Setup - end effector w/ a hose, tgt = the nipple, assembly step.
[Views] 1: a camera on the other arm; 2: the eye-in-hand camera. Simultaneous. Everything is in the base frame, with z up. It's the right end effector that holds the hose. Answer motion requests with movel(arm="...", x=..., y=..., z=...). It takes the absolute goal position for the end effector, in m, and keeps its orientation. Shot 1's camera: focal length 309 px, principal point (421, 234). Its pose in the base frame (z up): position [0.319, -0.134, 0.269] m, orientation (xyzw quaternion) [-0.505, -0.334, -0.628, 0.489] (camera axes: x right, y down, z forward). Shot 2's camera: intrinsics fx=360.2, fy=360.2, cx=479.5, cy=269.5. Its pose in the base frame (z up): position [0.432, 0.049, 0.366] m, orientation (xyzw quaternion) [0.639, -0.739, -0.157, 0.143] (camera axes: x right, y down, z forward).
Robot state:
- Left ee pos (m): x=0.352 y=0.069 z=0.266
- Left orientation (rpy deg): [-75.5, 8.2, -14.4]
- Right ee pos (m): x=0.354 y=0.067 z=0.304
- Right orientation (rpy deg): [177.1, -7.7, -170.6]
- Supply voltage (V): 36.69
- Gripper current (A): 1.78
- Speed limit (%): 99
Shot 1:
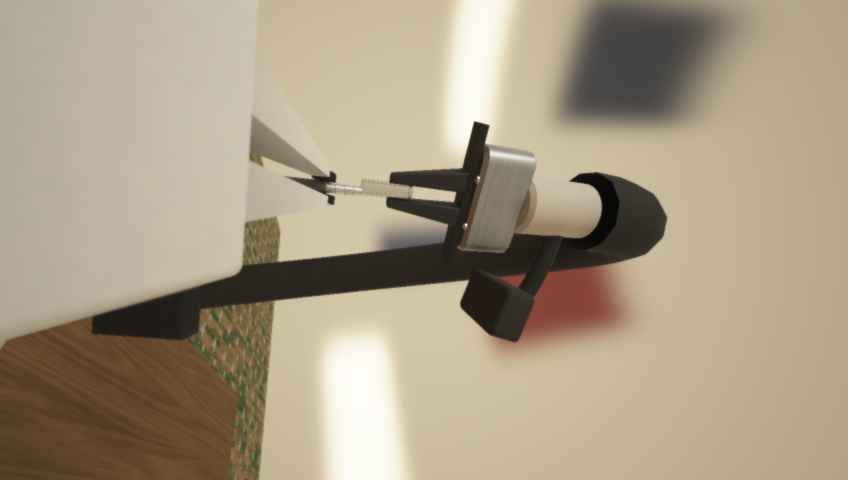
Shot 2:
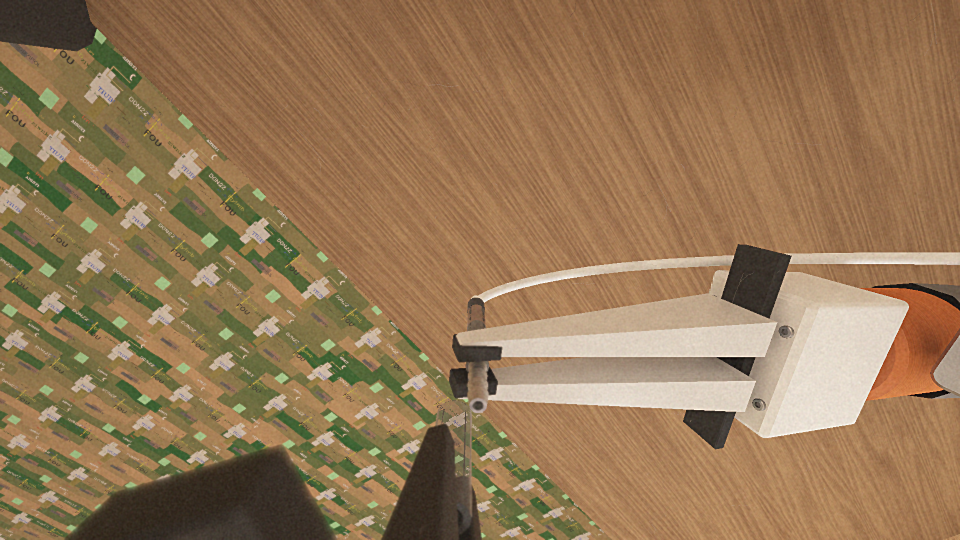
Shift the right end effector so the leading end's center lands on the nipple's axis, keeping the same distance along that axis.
movel(arm="right", x=0.356, y=0.060, z=0.304)
